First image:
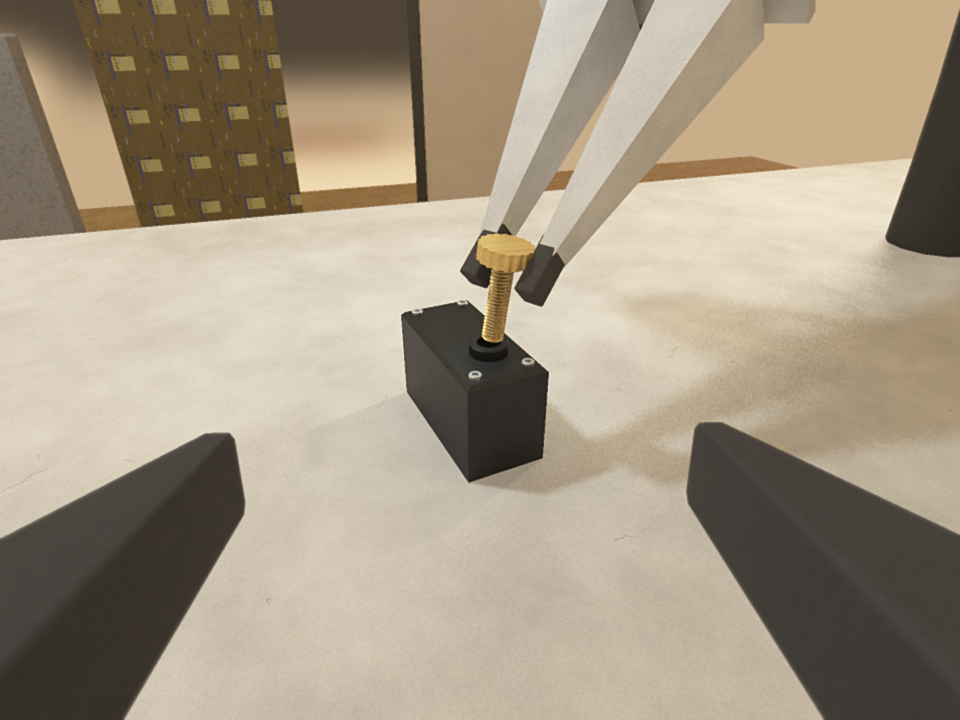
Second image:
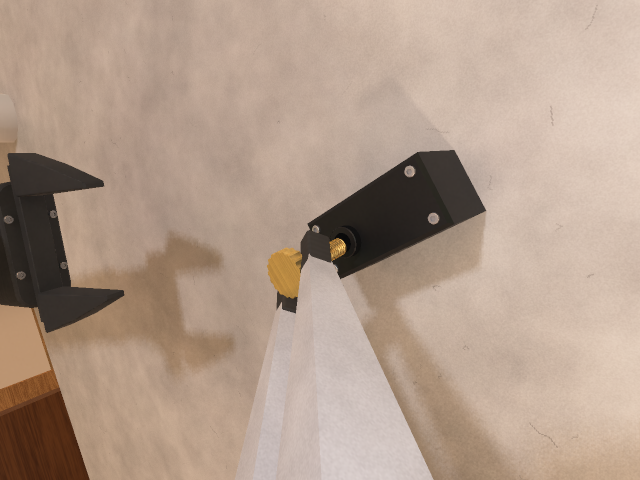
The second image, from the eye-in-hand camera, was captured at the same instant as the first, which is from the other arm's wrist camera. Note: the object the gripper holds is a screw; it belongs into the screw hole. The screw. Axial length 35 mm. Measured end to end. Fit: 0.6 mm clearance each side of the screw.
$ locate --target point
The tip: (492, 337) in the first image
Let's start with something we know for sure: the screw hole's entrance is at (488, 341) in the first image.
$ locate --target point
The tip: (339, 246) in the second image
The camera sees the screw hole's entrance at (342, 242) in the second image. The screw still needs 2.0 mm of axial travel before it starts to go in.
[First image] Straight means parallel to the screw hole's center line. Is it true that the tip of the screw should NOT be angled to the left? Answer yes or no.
yes
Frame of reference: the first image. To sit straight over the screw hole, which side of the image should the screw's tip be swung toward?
Right
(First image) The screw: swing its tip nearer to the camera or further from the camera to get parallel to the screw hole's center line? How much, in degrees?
nearer, 2 degrees
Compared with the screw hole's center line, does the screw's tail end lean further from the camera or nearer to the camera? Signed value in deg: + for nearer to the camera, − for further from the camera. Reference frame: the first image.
2
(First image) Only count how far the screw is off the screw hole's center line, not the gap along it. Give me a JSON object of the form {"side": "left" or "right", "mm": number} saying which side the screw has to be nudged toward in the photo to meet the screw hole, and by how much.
{"side": "left", "mm": 1.3}
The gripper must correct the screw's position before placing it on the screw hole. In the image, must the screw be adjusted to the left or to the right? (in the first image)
To the left
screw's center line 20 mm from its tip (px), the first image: (500, 287)
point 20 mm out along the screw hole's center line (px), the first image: (489, 290)
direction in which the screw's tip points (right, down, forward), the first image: [-0.13, 0.84, 0.53]
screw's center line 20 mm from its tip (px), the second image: (310, 261)
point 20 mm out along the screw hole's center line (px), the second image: (314, 252)
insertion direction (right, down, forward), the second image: [0.62, -0.19, 0.76]
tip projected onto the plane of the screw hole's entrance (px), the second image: (342, 245)
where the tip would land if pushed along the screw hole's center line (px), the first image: (492, 342)
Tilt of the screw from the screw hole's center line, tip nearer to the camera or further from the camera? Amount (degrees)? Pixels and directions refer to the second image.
nearer, 4 degrees
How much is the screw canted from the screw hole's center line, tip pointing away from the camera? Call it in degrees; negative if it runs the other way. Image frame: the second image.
-4
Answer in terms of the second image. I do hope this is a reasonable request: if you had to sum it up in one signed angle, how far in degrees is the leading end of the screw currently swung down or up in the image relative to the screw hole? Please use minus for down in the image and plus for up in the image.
+6°
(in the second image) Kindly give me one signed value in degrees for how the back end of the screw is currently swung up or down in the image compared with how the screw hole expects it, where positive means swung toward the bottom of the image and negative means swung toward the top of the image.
+6°
